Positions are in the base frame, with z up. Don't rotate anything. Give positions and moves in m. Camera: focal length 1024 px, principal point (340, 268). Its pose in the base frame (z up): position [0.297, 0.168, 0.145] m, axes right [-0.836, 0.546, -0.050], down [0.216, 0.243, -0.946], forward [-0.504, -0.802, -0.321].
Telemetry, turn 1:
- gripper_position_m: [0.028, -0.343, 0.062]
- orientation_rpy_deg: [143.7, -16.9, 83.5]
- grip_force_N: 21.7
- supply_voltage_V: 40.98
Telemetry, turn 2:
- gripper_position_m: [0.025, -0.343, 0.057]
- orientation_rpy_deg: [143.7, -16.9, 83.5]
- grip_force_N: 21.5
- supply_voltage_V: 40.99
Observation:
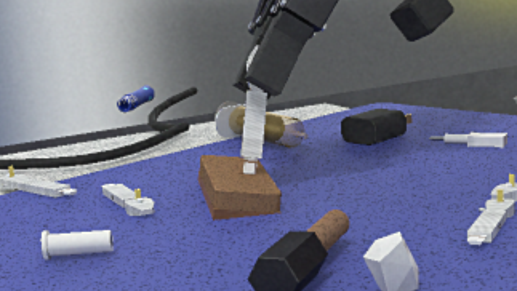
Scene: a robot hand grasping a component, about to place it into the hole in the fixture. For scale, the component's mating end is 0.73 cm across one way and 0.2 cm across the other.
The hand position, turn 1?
[0.028, -0.343, 0.062]
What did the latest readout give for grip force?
21.5 N
